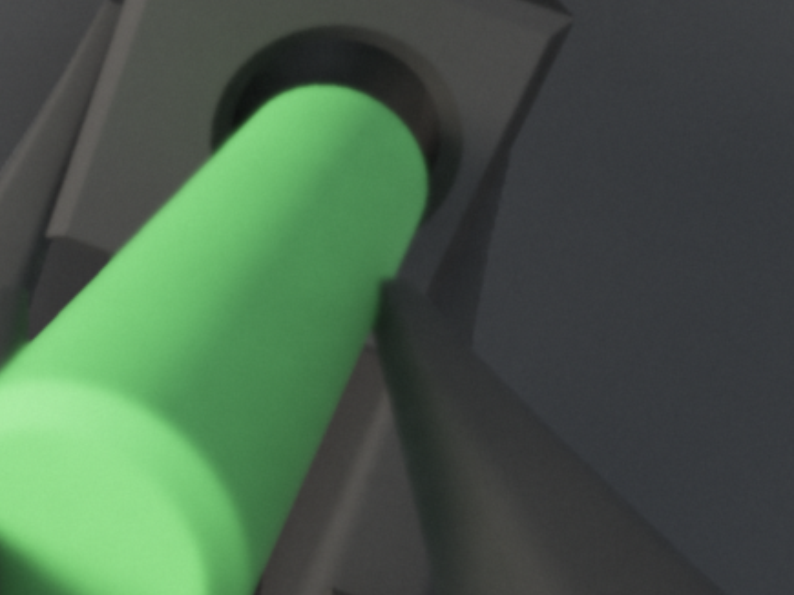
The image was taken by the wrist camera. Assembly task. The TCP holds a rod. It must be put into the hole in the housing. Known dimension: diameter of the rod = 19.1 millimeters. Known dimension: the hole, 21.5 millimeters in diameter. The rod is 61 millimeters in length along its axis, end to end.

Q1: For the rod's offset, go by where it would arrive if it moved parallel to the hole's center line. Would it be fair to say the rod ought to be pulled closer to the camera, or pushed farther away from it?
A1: pulled
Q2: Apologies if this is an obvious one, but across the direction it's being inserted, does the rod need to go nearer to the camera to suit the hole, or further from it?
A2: nearer
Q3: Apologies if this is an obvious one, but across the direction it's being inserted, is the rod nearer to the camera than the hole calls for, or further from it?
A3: further
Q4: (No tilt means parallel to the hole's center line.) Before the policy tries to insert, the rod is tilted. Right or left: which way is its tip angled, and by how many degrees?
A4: Right, 15 degrees
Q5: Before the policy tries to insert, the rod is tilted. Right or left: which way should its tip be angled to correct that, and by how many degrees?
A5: Left, 15 degrees
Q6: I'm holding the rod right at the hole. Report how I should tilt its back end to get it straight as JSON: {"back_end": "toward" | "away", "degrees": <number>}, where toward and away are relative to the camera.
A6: {"back_end": "away", "degrees": 3}
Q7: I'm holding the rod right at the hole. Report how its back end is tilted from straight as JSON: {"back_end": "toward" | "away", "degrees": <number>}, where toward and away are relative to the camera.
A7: {"back_end": "toward", "degrees": 3}
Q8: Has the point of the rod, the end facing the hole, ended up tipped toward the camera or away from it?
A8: Away from it
